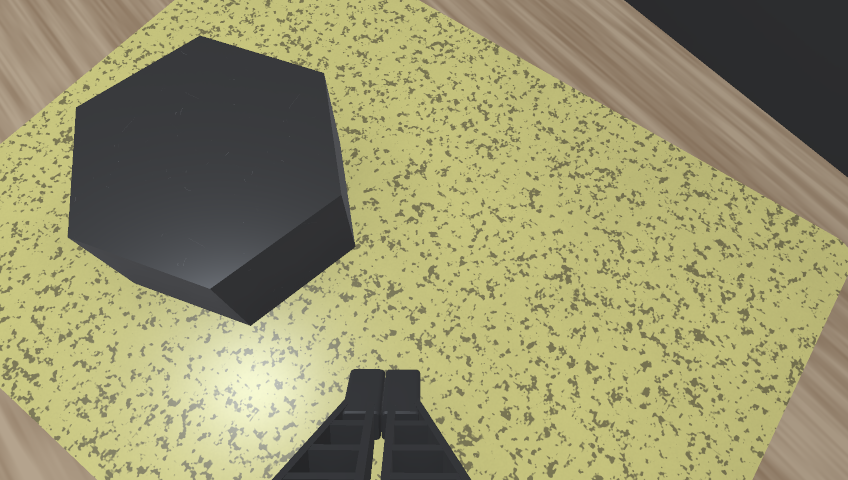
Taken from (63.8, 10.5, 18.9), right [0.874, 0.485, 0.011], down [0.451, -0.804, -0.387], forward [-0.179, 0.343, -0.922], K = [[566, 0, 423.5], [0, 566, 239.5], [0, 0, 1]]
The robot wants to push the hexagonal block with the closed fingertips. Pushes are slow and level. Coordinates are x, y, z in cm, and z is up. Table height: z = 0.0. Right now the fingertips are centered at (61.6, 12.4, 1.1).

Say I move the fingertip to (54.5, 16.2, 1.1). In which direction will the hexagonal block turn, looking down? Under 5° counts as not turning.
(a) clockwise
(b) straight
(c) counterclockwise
c
